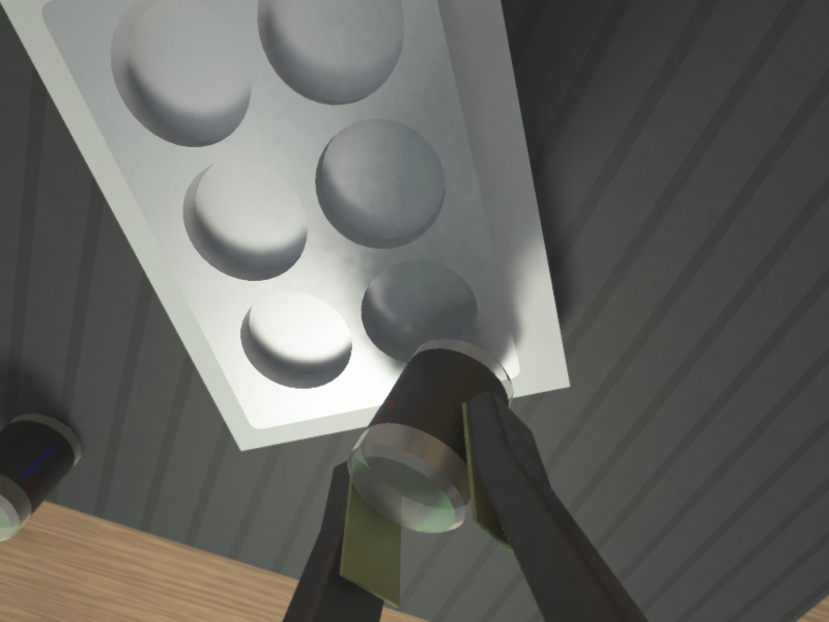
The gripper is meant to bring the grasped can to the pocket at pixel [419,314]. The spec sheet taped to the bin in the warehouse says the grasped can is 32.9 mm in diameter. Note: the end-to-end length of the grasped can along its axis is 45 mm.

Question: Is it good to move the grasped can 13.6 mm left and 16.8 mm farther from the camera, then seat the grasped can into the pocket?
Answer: Not yet. That move goes the wrong way. Swing the grasped can's rear end 22 deg right and 12 deg closer to the camera, pivoting on its leading end. Shift the grasped can 13.6 mm left and 16.8 mm closer to the camera. Then guide it straight in.
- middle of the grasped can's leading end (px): (463, 376)
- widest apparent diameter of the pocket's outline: 117 px
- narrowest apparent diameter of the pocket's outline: 103 px
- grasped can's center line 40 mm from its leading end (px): (408, 481)
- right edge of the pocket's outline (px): (477, 314)
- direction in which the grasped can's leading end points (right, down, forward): [0.41, -0.59, 0.70]
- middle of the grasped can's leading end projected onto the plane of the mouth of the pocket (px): (462, 361)
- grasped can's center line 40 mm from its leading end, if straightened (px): (469, 468)
